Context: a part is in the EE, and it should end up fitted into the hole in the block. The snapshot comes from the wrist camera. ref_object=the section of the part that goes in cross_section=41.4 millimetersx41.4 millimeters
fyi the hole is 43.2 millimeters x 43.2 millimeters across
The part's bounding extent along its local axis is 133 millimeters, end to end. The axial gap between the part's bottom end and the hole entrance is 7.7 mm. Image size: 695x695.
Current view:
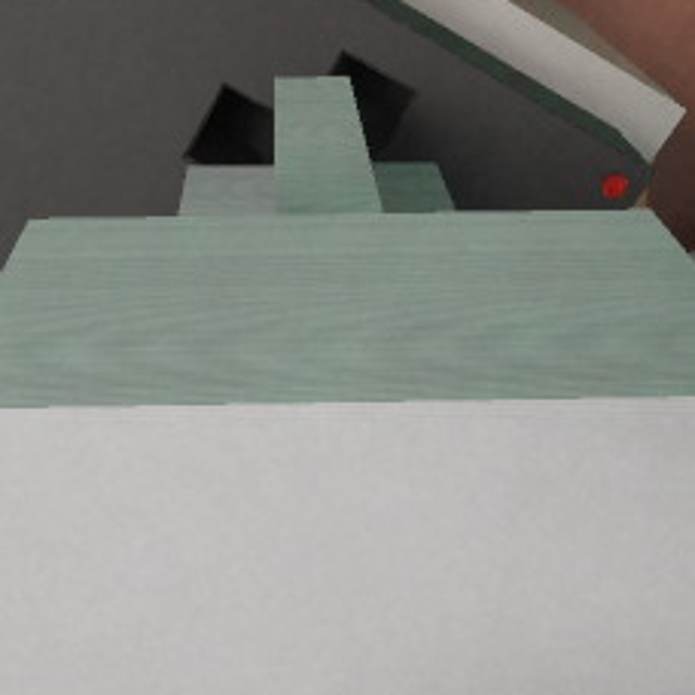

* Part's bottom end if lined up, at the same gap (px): [317, 196]
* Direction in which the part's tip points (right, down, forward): [-0.02, -0.43, 0.90]
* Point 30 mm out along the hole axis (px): [322, 241]
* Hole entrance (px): [315, 182]
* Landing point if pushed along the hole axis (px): [310, 186]
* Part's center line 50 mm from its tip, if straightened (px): [323, 316]
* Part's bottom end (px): [312, 199]
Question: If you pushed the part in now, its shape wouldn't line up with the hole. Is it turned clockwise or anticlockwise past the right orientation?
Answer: It's turned anticlockwise past it.
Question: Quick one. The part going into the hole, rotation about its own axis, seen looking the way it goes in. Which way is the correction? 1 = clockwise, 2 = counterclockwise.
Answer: 1
